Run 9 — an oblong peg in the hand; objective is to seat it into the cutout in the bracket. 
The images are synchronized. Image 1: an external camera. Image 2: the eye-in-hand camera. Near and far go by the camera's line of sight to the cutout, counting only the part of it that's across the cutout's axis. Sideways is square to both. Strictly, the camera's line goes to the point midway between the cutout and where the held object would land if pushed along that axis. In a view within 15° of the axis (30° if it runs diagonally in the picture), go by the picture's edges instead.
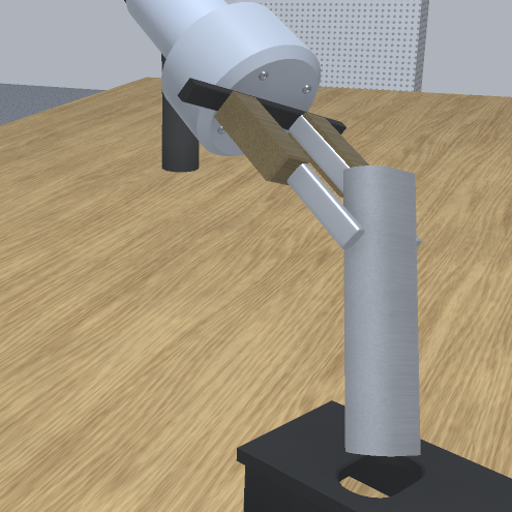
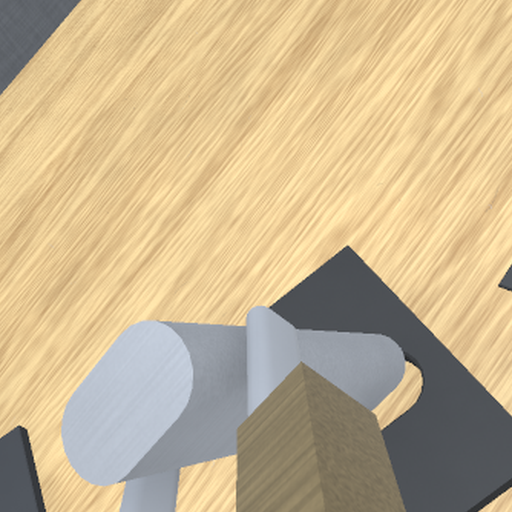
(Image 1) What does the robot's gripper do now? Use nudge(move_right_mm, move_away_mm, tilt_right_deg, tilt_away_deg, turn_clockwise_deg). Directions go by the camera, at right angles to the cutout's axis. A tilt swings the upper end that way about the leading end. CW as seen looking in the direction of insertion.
nudge(-0.3, 1.7, 5, -25, 0)
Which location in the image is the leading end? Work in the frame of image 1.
[382, 452]
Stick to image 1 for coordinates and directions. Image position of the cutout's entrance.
[380, 472]
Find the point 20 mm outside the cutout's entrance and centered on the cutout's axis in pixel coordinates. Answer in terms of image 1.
[384, 431]
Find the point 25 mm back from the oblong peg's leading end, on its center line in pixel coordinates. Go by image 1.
[382, 394]
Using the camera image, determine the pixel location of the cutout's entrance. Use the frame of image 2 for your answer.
[367, 397]
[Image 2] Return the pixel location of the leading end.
[358, 381]
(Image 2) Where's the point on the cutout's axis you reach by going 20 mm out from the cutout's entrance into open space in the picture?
[348, 374]
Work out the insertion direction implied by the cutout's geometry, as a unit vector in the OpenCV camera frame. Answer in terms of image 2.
[0.44, 0.46, 0.77]
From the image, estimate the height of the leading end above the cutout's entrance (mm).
11
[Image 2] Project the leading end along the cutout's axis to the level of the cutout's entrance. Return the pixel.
[368, 393]
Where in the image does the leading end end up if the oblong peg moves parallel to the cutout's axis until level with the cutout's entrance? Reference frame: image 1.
[381, 474]
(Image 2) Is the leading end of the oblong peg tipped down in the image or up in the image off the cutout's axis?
up
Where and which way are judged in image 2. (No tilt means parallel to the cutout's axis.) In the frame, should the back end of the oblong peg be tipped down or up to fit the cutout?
up
